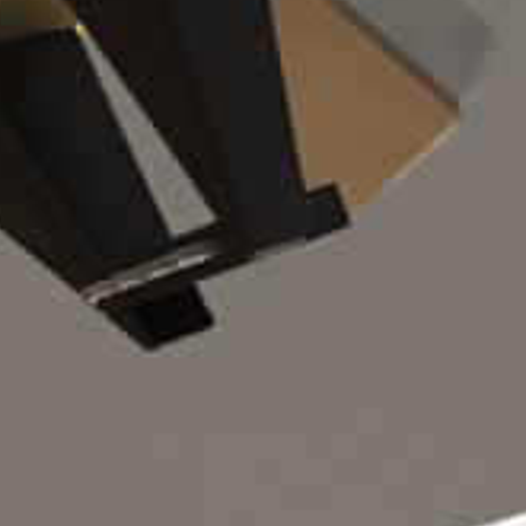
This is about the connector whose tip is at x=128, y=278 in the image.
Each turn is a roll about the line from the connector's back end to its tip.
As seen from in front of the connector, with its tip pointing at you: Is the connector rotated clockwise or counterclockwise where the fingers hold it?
Clockwise

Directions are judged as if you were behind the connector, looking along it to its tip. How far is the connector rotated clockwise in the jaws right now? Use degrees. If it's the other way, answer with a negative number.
-16.5

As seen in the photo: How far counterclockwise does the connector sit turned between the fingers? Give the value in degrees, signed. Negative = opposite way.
-16.5

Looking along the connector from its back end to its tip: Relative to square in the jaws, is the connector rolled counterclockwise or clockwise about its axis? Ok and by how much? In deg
Counterclockwise, 16.5 degrees
